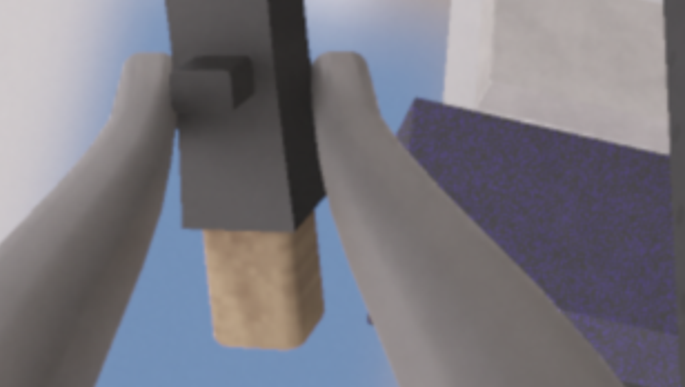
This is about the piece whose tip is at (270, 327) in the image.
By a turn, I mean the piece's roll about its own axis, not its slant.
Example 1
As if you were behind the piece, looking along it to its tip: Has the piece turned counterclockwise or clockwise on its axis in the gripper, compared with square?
clockwise
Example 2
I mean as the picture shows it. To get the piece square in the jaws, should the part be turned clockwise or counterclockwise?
counterclockwise
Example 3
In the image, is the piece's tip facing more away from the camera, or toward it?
away
